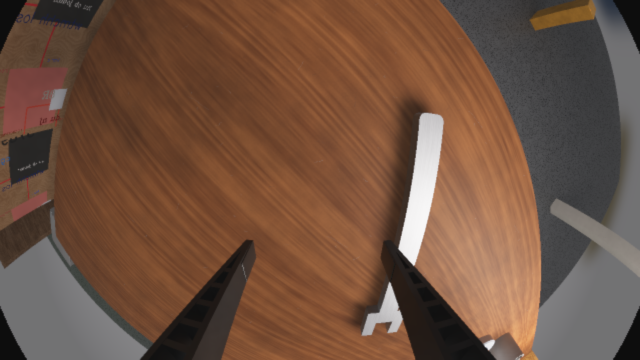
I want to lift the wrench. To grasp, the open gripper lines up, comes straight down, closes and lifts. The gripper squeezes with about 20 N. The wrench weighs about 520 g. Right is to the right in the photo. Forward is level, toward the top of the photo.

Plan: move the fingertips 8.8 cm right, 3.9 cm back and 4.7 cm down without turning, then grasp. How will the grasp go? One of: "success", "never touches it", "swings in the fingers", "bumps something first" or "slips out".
success

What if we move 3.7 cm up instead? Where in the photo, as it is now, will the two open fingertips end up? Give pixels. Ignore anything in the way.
(234, 295) and (400, 295)

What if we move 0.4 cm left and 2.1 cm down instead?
(256, 230) and (367, 231)

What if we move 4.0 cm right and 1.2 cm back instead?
(322, 267) and (434, 259)

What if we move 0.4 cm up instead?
(252, 253) and (383, 253)

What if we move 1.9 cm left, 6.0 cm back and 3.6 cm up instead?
(231, 348) and (347, 355)

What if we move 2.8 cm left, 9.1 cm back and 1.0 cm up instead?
(239, 338) and (329, 344)

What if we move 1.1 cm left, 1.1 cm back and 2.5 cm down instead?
(251, 240) and (355, 241)

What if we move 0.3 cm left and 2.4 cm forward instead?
(244, 213) and (382, 213)
